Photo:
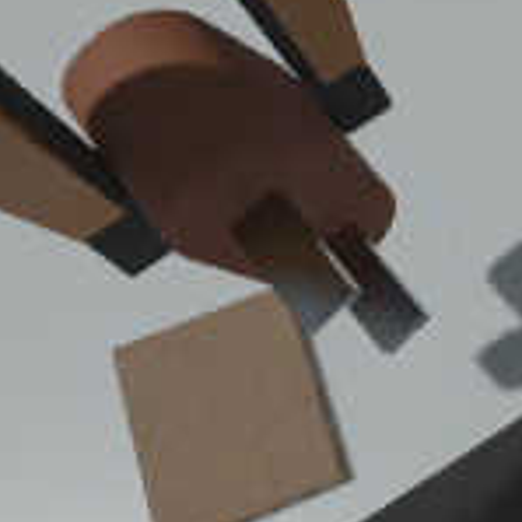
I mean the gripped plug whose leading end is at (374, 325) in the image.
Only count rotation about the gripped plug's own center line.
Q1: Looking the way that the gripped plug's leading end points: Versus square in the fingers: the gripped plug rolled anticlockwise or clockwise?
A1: Clockwise
